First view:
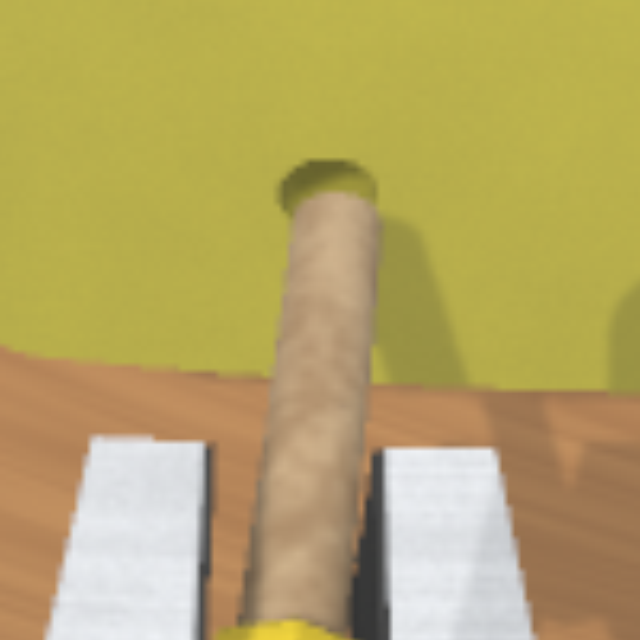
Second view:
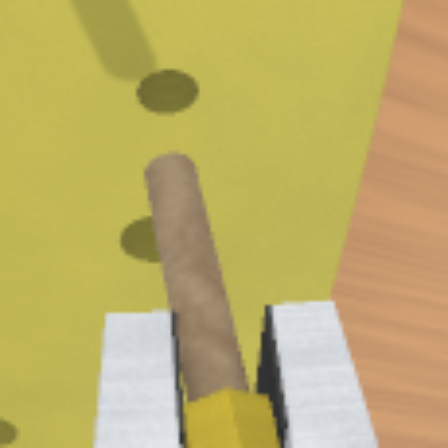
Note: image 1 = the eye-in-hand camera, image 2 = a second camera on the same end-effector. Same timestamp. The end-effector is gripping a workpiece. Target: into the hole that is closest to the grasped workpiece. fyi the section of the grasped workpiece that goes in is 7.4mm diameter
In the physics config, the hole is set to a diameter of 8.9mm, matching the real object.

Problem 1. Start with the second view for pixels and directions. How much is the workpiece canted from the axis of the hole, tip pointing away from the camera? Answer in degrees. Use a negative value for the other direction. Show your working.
Tip at (169,169)
30 mm back along its center line: (205,337)
If it were straight, that would be at (183,343)
The difference has a component of 3.6 px toward the camera
At about 4.36 px/mm, that's 3.6 / 4.36 = 0.8 mm
Its rear end leans asin(0.8 / 30) = 2° that way, so its tip points away from the camera
Answer: 2
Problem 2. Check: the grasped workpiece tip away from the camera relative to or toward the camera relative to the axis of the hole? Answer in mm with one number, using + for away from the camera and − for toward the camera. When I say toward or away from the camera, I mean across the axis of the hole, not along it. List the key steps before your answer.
The second view: tip at (169,169), hole at (167,92)
The first view: tip at (338,220), hole at (327,194)
Let g be the gap along the axis, d the offset away from the second view's camera, and s the offset to the right in the second view
s ≈ -0.6 mm
In the second view it looks 11.1 mm out along the axis: 0.68 g + 0.73 d = 11.1
In the first view it looks 2.1 mm out along the axis: 0.7 g - 0.71 d - 0.02 s = 2.1
Solving: g = 9.5 mm, d = 6.4 mm
Answer: 6.4
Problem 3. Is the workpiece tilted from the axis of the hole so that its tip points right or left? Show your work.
Tip at (169,169)
30 mm back along its center line: (205,337)
If it were straight, that would be at (183,343)
The difference has a component of 22.4 px right
At about 8.21 px/mm, that's 22.4 / 8.21 = 2.7 mm
Its rear end leans asin(2.7 / 30) = 5° that way, so its tip points left
Answer: left
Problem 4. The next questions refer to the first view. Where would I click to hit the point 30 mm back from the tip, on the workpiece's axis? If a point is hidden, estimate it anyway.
(304,521)
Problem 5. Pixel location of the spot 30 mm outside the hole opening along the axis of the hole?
(332,463)
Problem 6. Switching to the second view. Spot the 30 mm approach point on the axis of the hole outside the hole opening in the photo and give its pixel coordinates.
(181,253)
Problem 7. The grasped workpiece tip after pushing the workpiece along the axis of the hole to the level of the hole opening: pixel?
(165,123)
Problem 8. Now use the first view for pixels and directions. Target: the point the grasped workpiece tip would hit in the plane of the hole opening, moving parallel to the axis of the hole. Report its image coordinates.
(335,142)
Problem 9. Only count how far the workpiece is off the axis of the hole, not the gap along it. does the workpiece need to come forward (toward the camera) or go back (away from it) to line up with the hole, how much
back, 6.3 mm
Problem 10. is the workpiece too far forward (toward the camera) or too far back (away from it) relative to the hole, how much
too far forward, 6.3 mm
